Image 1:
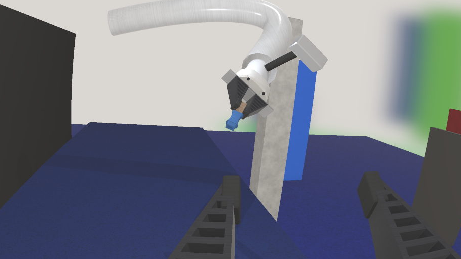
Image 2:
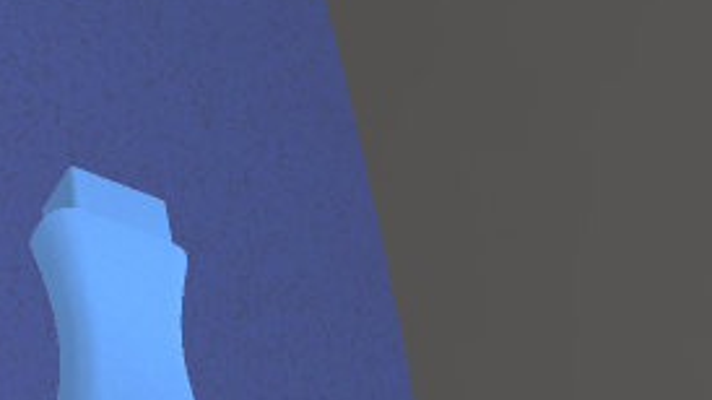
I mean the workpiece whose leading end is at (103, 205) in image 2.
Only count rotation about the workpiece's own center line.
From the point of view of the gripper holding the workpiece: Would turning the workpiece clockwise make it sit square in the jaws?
no
